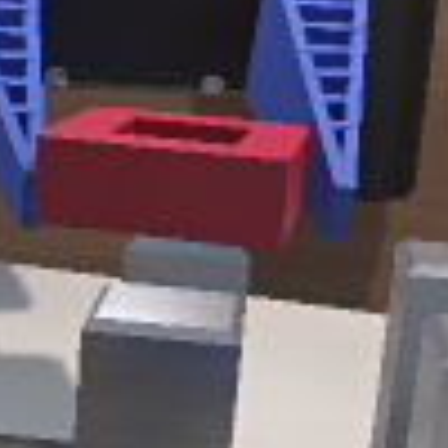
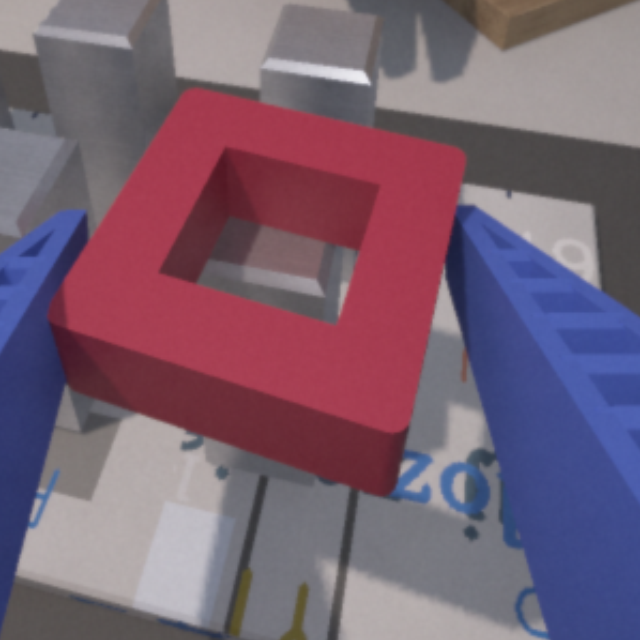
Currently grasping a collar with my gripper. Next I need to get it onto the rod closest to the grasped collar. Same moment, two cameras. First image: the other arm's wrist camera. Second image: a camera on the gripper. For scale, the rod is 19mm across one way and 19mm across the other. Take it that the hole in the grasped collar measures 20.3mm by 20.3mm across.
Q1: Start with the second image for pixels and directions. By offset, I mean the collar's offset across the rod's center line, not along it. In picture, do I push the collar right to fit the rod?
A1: No
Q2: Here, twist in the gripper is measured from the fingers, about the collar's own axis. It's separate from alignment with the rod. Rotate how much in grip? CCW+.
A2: +20°
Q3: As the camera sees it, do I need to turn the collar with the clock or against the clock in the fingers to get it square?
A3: against
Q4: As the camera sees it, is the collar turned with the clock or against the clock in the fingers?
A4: with
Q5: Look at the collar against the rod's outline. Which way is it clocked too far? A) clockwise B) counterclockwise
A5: A
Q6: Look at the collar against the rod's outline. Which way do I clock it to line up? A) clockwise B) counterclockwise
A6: B
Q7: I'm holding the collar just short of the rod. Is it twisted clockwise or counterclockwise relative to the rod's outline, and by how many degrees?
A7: Clockwise, 6 degrees.
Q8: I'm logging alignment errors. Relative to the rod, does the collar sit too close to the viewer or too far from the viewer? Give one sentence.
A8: It sits too close to the viewer.
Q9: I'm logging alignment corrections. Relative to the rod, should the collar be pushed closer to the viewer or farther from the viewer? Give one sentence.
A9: It should be pushed farther from the viewer.
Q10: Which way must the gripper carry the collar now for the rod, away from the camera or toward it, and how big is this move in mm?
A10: Away from the camera, 12.3 mm.
